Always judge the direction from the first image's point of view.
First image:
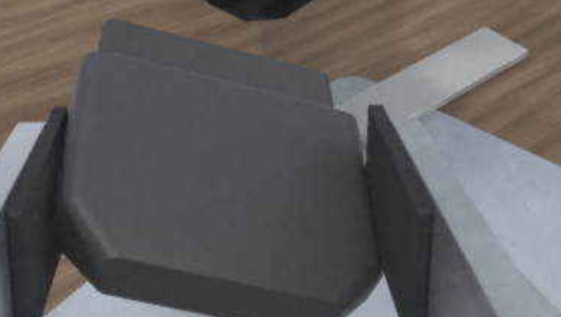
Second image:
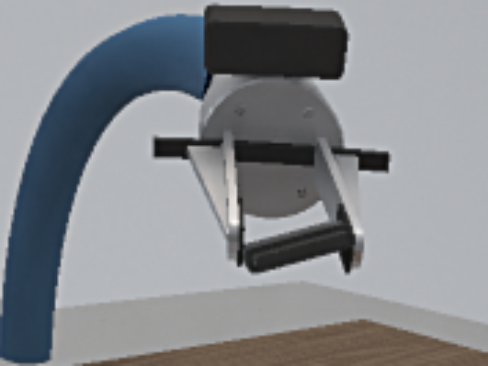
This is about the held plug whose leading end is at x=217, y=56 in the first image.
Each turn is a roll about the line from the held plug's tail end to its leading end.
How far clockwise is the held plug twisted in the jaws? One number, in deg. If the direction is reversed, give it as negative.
19
